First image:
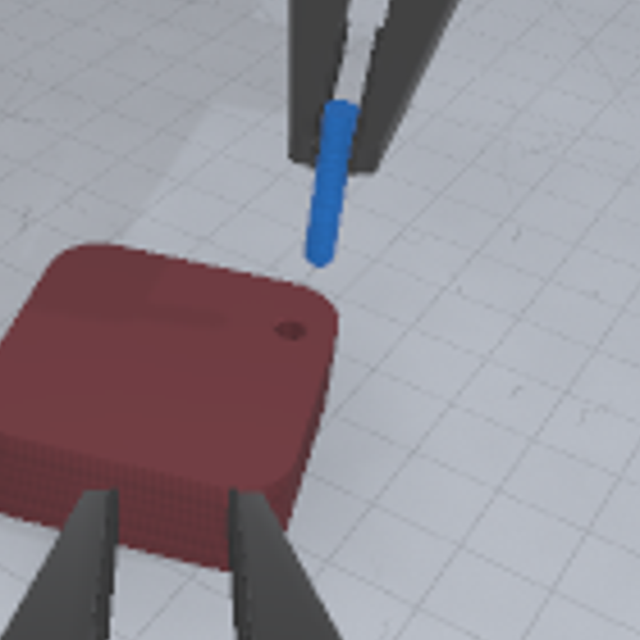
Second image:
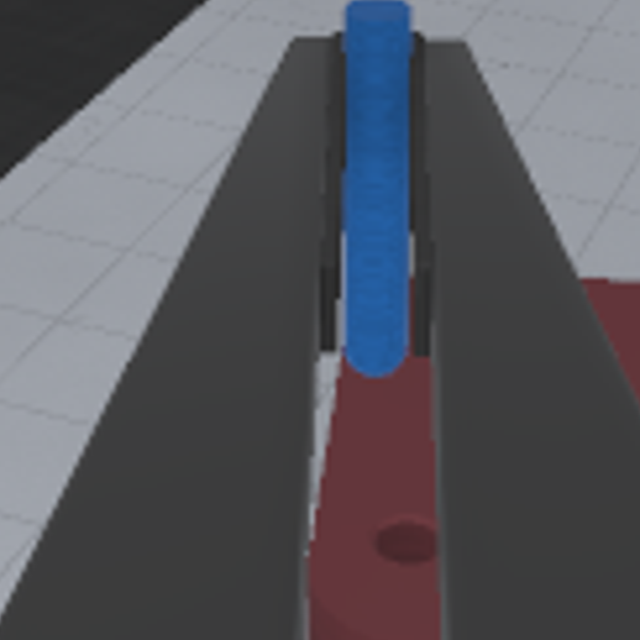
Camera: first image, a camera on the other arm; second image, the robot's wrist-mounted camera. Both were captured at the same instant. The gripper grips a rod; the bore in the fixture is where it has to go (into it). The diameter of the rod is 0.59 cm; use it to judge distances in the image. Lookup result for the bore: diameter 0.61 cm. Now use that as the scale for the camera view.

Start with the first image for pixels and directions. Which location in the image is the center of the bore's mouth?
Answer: [291, 327]

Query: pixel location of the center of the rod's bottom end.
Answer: [317, 263]

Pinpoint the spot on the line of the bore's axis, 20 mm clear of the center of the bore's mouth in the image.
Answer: [302, 246]

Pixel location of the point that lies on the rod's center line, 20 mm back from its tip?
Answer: [330, 178]

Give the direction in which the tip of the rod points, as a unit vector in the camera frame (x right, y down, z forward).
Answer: [-0.05, 0.77, 0.63]

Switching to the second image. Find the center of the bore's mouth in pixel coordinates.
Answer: [408, 538]

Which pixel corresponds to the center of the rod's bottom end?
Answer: [374, 372]

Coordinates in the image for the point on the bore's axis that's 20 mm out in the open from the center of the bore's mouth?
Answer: [412, 348]

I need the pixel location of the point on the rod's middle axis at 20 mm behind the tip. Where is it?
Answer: [377, 168]

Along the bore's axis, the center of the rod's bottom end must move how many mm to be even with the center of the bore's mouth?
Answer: 17.0 mm

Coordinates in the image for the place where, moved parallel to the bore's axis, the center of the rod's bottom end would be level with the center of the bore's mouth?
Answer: [372, 533]

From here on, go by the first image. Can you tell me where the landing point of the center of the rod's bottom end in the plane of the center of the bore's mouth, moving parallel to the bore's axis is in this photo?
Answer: [307, 332]

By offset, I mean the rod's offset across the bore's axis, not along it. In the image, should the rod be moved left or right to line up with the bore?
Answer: Left

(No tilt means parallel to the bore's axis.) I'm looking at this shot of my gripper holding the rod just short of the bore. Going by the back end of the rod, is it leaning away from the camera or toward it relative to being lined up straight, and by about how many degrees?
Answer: Toward the camera, 2.5°

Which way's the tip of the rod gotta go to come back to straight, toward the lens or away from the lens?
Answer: Toward

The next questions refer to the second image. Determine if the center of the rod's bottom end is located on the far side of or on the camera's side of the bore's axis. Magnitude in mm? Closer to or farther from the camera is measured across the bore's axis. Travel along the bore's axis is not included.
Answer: 0.6 mm to the far side
